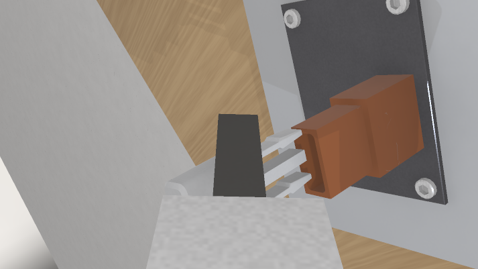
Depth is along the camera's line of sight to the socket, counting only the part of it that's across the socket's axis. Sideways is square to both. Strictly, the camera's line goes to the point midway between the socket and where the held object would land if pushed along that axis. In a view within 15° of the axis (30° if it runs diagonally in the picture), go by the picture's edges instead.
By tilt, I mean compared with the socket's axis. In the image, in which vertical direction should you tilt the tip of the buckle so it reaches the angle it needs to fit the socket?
Down
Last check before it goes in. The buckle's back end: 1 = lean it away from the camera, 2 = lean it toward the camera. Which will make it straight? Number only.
1
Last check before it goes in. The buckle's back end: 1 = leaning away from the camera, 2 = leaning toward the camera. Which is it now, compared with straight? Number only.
2
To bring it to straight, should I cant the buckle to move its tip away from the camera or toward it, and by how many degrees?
Tip toward the camera, 4°
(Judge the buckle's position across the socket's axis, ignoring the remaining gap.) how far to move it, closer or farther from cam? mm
closer, 2 mm
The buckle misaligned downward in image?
No
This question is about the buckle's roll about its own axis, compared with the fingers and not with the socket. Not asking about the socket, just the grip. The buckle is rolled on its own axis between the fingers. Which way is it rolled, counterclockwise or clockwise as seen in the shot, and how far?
Counterclockwise, 18°
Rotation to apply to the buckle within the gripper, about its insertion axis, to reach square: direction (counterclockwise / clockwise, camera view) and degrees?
clockwise, 18°
